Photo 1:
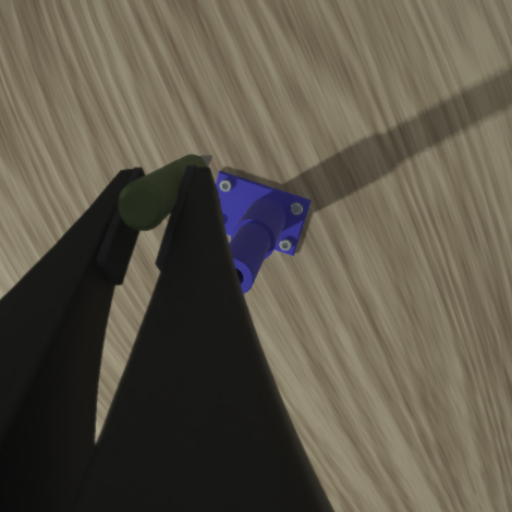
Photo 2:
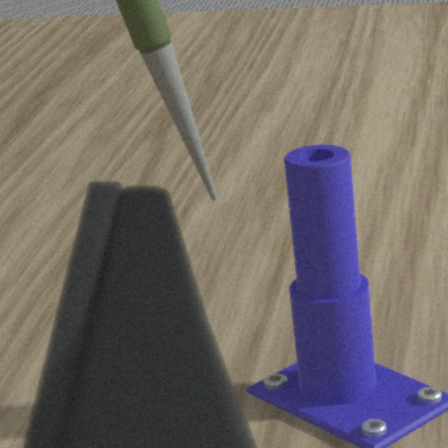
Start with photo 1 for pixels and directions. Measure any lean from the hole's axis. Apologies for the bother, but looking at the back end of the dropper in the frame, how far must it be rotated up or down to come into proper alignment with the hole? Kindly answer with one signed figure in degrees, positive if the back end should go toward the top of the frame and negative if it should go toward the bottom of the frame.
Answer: -6°
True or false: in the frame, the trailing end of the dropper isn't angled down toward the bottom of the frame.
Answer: True
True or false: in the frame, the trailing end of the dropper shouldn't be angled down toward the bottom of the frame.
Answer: False
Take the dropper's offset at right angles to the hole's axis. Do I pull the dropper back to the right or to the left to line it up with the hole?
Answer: right
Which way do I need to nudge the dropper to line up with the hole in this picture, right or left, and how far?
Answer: Right, 1.2 mm
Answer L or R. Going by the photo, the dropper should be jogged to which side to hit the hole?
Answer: R
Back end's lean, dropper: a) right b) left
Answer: a
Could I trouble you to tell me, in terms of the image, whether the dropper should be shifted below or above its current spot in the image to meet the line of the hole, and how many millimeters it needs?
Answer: Below, 44.7 mm
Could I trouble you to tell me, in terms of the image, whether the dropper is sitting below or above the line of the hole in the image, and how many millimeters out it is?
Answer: Above, 44.7 mm
